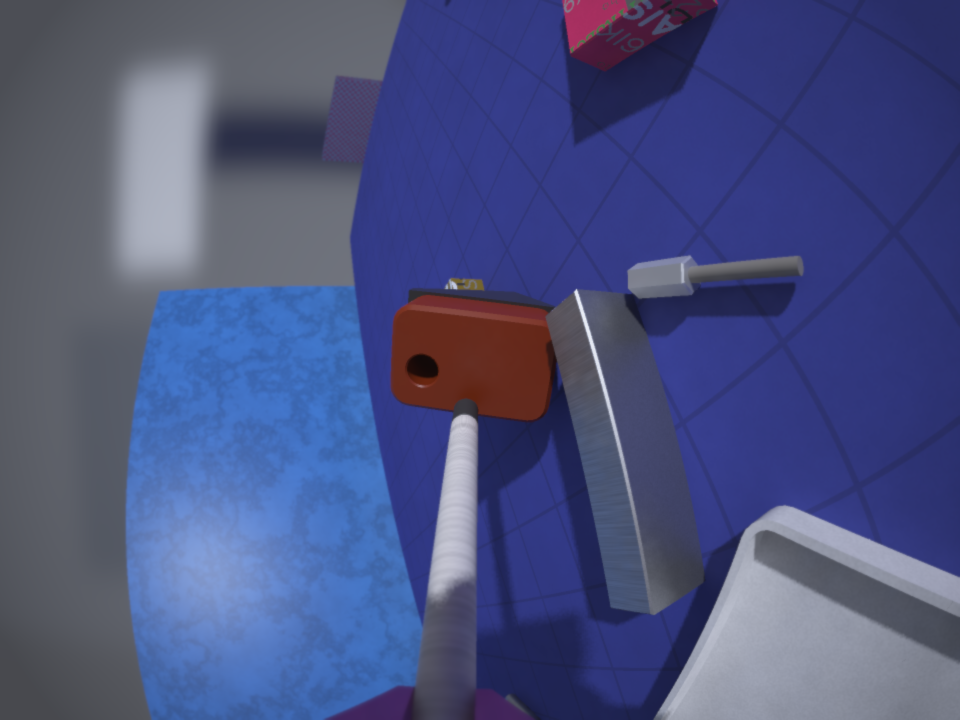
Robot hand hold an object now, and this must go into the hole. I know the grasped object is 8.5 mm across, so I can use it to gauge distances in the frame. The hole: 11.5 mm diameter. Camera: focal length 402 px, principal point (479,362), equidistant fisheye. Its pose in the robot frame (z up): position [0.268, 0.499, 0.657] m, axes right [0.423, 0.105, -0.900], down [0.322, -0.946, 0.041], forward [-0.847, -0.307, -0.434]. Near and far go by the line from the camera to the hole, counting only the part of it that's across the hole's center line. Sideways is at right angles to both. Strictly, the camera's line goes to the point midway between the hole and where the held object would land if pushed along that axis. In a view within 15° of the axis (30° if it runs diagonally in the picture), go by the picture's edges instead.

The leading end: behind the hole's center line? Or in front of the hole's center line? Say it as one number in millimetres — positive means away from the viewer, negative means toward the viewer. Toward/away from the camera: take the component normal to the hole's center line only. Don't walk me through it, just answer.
4
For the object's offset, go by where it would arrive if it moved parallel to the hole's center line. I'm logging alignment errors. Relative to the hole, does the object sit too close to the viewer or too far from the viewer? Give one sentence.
It sits too far from the viewer.
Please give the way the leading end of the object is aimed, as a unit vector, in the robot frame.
[-0.90, -0.02, -0.43]
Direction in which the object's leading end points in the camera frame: [0.00, -0.29, 0.96]
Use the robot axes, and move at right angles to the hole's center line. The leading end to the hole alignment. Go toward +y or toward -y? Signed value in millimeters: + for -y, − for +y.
-11
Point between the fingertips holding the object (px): (445,697)
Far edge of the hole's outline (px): (415,384)
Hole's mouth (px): (422,370)
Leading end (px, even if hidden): (466,408)
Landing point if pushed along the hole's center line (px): (467,405)
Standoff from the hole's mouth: 3 mm
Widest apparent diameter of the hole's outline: 32 px
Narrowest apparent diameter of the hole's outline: 30 px
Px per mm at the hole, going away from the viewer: 2.6
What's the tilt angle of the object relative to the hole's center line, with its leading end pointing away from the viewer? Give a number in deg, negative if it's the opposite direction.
3
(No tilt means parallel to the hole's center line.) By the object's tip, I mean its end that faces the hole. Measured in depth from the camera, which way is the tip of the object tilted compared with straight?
Away from the camera
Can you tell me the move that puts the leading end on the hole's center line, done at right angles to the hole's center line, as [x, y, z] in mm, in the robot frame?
[-8.8, 10.7, 14.7]
